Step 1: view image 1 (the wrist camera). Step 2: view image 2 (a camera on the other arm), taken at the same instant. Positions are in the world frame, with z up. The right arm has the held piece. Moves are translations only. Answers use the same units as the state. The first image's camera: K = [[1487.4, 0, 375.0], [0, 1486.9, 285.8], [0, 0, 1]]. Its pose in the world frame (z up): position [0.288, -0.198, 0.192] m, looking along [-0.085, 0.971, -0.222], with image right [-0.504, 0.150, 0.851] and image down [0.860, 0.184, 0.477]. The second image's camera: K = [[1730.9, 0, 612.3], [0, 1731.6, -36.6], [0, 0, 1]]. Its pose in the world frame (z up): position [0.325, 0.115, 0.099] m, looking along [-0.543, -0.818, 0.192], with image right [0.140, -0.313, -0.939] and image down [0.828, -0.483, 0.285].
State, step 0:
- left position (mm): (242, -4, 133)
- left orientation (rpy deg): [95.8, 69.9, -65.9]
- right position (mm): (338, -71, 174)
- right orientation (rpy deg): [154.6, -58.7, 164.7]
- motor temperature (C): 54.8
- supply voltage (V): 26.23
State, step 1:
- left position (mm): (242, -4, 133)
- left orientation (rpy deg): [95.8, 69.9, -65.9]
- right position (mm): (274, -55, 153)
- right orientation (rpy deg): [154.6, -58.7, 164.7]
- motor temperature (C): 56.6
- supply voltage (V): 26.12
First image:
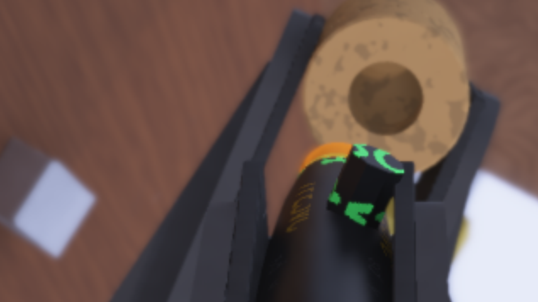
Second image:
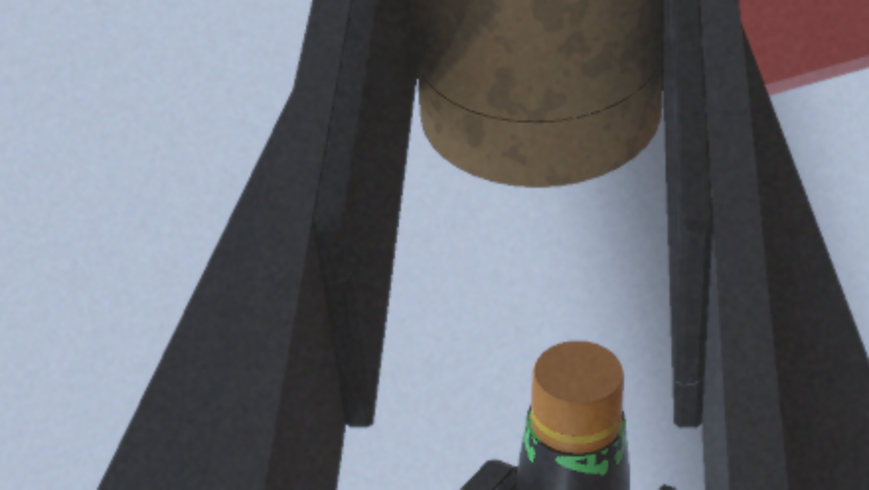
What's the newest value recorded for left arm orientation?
[95.8, 69.9, -65.9]
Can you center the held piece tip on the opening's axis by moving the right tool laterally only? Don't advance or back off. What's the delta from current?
(-4, -1, 3)
